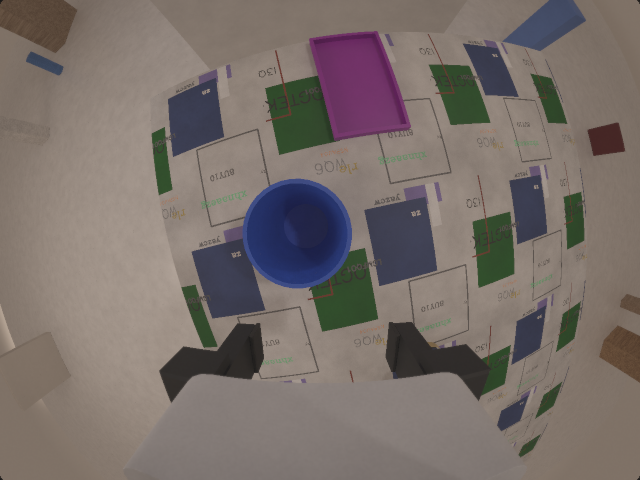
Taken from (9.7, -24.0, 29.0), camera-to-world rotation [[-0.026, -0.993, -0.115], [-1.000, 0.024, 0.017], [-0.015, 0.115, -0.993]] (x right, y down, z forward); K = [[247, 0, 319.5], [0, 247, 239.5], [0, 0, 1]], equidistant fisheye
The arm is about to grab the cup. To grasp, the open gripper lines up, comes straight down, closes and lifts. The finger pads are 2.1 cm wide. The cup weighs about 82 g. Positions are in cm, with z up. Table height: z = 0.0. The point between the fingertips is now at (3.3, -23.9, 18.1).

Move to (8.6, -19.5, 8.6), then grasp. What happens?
It's held firmly, and lifts cleanly.

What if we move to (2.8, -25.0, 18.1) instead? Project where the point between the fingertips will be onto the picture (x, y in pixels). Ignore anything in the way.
(346, 351)

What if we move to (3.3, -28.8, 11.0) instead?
(386, 293)

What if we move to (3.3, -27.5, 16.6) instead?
(387, 326)

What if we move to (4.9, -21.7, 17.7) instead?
(279, 311)

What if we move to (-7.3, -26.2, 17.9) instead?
(358, 455)

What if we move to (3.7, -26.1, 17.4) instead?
(366, 328)

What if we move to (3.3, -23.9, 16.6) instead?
(324, 329)

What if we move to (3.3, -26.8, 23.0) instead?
(411, 406)
